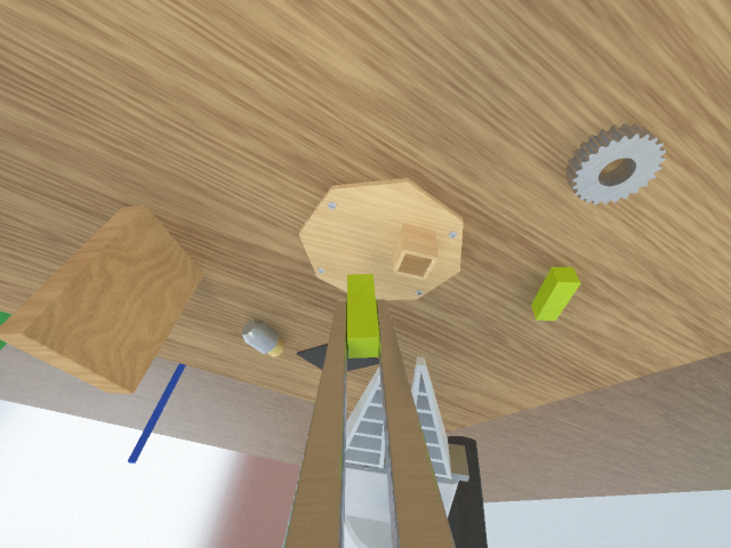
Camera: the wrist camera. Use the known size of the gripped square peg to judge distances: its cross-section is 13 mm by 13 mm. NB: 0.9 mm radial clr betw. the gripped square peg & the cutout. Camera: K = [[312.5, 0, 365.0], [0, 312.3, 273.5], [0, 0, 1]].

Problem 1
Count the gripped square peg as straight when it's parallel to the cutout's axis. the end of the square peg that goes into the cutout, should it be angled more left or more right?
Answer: right
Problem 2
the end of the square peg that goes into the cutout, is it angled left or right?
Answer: left
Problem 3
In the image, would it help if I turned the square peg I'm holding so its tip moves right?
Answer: Yes
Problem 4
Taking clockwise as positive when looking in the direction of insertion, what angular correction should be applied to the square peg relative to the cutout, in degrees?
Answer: 13°
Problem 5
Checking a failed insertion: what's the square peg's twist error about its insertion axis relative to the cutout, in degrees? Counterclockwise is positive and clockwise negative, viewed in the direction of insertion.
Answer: 13°
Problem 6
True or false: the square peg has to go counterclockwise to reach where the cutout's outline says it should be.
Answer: False.
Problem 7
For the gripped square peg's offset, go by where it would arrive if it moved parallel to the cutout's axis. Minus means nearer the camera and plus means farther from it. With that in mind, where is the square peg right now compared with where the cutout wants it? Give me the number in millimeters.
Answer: -1.6 mm
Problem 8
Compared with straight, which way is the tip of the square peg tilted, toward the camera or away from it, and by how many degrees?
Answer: Away from the camera, 9°
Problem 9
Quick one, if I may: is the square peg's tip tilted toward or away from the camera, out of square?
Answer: Away
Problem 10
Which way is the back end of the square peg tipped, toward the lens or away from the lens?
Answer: Toward the lens
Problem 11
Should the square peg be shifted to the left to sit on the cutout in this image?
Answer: No
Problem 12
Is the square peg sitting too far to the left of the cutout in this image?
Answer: Yes
